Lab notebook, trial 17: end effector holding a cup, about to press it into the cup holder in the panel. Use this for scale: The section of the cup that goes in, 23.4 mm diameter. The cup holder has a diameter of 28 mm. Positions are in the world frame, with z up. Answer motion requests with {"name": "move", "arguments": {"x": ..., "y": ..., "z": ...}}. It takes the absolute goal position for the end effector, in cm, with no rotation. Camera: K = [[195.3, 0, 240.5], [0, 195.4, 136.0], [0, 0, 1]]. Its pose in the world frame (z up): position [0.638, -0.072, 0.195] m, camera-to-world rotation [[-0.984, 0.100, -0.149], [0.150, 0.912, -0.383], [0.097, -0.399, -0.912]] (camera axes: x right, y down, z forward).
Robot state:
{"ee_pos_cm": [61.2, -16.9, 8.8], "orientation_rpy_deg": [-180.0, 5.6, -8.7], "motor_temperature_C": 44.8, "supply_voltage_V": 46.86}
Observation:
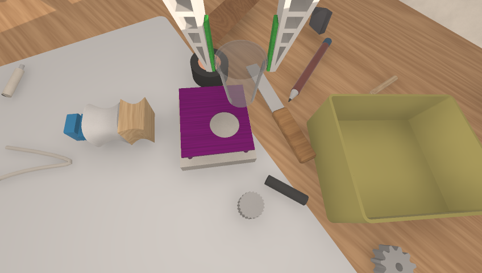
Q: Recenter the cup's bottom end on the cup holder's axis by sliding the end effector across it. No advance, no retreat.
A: {"name": "move", "arguments": {"x": 62.7, "y": -15.6, "z": 8.8}}
